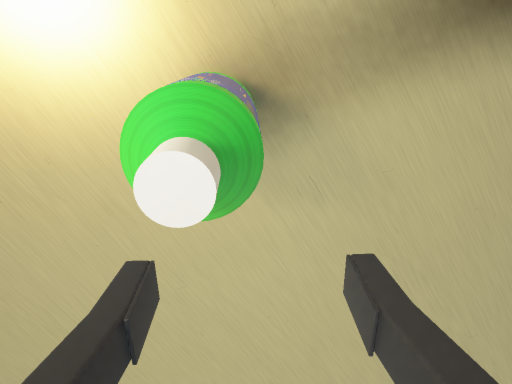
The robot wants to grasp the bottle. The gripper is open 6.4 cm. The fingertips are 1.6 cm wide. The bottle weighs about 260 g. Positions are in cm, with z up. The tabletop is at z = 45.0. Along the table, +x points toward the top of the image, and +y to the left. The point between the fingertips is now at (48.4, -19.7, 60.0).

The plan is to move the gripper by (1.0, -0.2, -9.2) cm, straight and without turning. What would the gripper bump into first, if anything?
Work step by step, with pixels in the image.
Path of the gripper's tip: (251, 276) to (253, 167)
Height above the table: 15.0 cm to 5.7 cm
After 3.7 cm, a finger hits the bottle at (176, 205).
Answer: The bottle

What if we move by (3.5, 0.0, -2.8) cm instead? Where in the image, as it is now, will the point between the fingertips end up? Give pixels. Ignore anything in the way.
(249, 155)

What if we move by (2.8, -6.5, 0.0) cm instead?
(454, 200)
